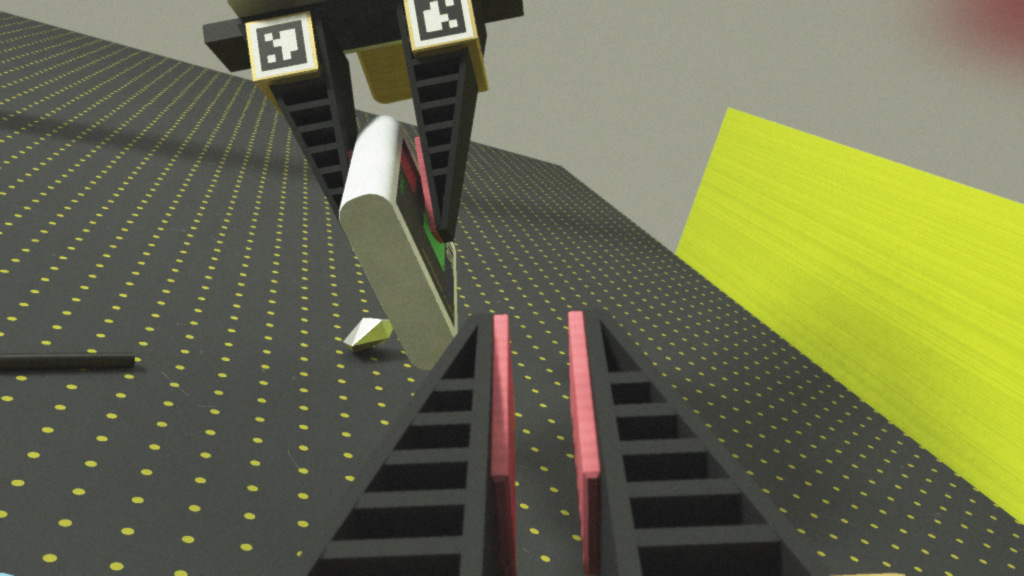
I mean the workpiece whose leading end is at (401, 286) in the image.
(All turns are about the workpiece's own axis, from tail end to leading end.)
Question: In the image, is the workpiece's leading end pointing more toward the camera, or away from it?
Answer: toward
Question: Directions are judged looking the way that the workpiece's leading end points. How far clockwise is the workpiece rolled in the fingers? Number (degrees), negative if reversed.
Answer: 10
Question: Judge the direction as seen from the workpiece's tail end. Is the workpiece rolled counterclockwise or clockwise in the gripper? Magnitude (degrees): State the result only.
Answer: clockwise, 10 deg
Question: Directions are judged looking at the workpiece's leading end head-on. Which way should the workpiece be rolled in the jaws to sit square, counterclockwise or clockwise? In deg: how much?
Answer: clockwise, 10 deg
